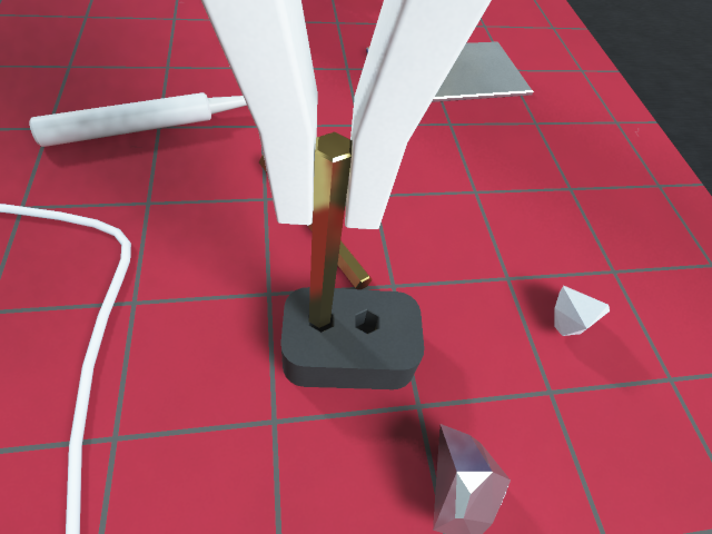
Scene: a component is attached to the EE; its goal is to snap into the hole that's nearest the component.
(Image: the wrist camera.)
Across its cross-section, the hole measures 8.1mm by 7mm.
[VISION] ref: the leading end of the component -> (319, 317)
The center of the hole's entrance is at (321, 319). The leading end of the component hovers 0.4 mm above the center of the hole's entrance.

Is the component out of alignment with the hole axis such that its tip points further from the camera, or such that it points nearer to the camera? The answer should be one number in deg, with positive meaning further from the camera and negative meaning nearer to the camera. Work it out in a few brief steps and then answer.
Tip at (319, 317)
50 mm back along its center line: (327, 219)
If it were straight, that would be at (327, 205)
The difference has a component of 13.5 px nearer to the camera
At about 3.55 px/mm, that's 13.5 / 3.55 = 3.8 mm
Its top leans asin(3.8 / 50) = 4° that way, so its tip points further from the camera
So: 4
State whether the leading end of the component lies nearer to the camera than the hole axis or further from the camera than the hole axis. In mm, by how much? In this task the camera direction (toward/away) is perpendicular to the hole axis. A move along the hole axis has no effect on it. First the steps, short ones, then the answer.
Tip at (319, 317), hole at (321, 319)
Gap along the axis ≈ 0.4 mm
Pushed straight in, it lands at (319, 318)
Its miss has a component of 1.3 px further from the camera
Scale that way ≈ 2.94 px/mm
Offset = 1.3 / 2.94 = 0.4 mm
So: 0.4 mm further
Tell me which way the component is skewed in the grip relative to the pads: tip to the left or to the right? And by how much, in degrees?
1° left
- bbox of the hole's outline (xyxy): [309, 308, 333, 330]
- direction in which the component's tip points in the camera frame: [-0.10, 0.50, 0.86]
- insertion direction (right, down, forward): [-0.10, 0.57, 0.82]
